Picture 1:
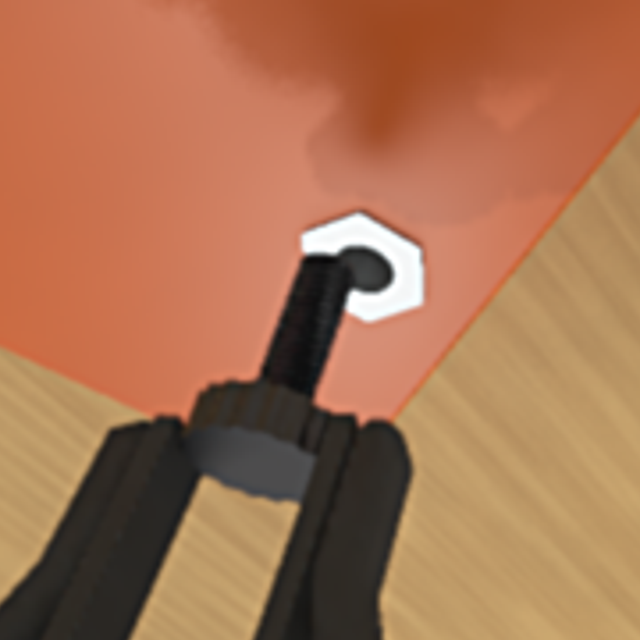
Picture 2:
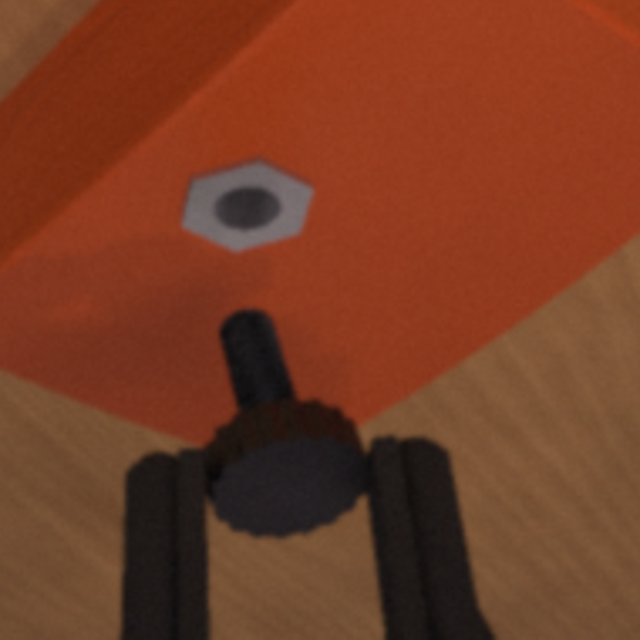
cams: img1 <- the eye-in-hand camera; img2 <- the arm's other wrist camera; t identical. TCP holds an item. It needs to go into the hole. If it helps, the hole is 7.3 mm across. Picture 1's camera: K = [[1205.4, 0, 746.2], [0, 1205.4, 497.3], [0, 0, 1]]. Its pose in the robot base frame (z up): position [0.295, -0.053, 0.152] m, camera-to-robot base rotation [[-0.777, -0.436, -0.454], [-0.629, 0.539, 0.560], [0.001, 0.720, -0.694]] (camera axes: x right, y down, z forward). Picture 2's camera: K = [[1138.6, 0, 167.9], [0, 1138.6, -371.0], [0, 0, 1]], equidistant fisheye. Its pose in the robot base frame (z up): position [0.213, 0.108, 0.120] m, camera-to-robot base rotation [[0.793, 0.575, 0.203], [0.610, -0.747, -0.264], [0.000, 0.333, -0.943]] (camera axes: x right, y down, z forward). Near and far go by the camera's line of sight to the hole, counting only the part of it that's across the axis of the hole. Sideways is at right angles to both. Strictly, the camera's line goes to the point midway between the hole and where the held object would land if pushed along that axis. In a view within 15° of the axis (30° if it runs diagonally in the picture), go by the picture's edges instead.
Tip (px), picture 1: (329, 267)
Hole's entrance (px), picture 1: (363, 269)
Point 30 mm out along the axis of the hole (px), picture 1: (296, 449)
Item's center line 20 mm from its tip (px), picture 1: (271, 427)
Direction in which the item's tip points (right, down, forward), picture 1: [0.11, -0.87, 0.48]
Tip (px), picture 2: (246, 327)
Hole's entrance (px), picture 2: (247, 208)
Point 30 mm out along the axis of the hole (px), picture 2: (263, 446)
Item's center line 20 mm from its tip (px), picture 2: (282, 457)
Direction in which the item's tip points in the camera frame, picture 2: [-0.11, -0.08, 0.99]
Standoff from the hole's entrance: 11 mm
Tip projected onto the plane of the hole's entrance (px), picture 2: (241, 253)
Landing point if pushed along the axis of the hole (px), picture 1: (352, 211)
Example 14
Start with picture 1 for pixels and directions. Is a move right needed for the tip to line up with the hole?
Yes
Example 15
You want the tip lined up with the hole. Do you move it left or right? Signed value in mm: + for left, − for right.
-3
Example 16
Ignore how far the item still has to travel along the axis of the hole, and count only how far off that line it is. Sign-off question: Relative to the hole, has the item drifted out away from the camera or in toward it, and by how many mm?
In toward the camera, 7 mm
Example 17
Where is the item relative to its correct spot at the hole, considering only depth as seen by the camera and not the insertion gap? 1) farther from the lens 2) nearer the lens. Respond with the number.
2
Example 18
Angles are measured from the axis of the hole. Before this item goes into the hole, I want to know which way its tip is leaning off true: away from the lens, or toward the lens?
Toward the lens
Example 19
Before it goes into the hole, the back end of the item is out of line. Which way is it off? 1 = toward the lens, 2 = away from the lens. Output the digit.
2
